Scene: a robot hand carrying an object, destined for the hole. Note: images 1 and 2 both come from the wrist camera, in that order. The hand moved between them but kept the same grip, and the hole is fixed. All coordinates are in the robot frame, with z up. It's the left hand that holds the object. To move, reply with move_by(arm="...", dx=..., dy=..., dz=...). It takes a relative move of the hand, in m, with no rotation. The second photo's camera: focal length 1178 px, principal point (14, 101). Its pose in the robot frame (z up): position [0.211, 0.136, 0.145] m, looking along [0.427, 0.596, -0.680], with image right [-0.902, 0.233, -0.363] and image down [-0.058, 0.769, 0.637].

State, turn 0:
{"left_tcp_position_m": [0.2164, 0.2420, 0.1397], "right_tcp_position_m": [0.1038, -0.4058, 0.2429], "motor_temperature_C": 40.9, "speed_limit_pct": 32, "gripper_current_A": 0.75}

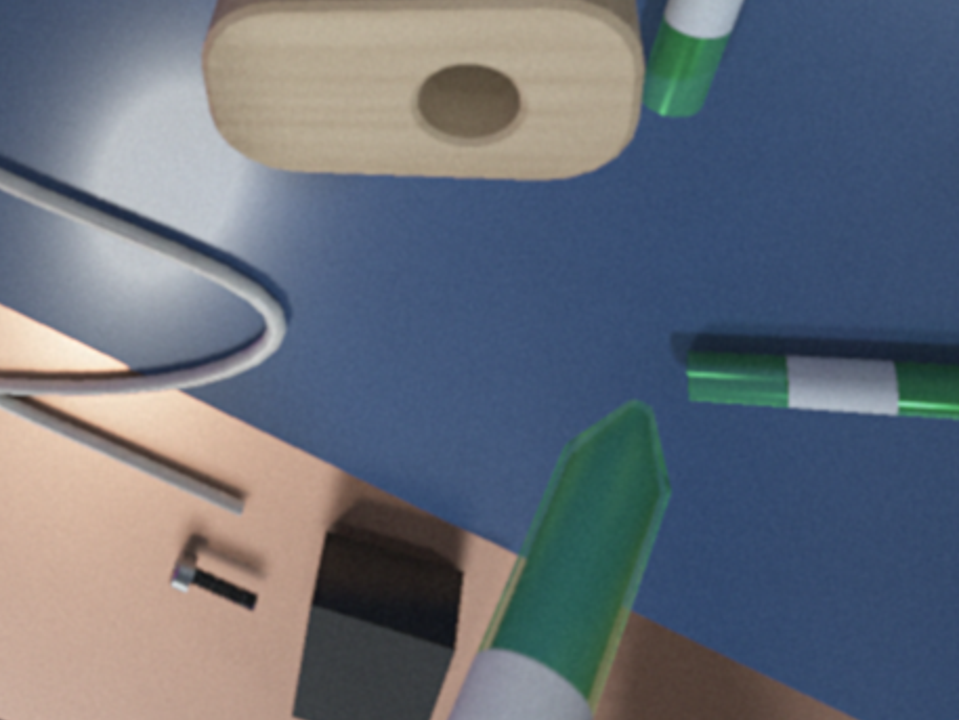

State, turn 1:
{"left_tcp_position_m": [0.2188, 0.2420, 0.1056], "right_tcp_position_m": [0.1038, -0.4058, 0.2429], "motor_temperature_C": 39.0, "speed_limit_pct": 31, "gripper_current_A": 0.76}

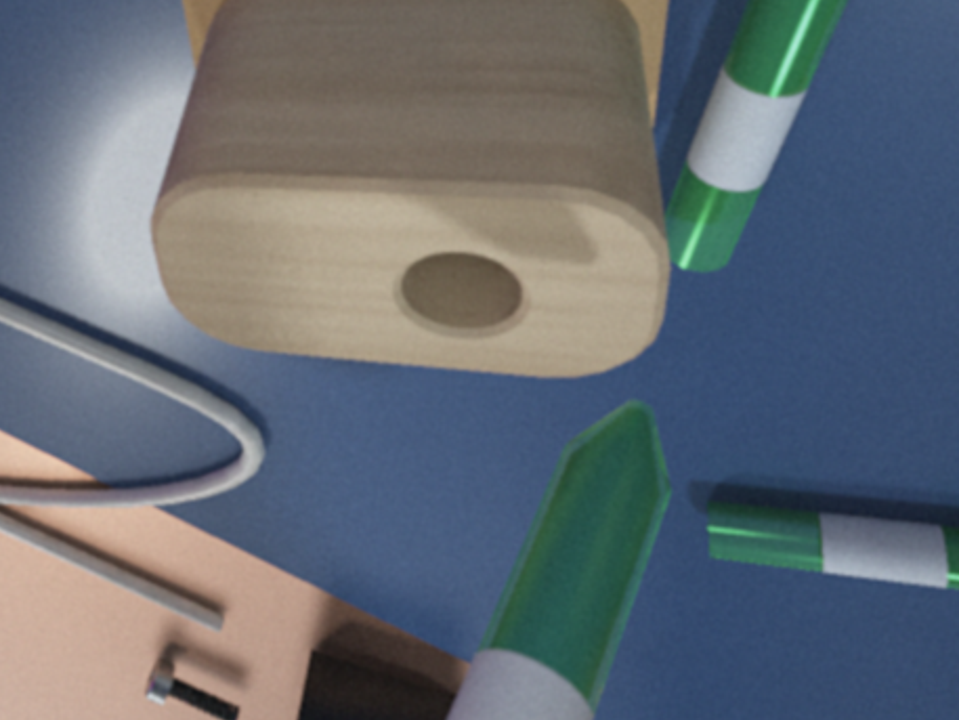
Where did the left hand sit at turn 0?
[0.2164, 0.2420, 0.1397]
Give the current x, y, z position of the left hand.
[0.2188, 0.2420, 0.1056]
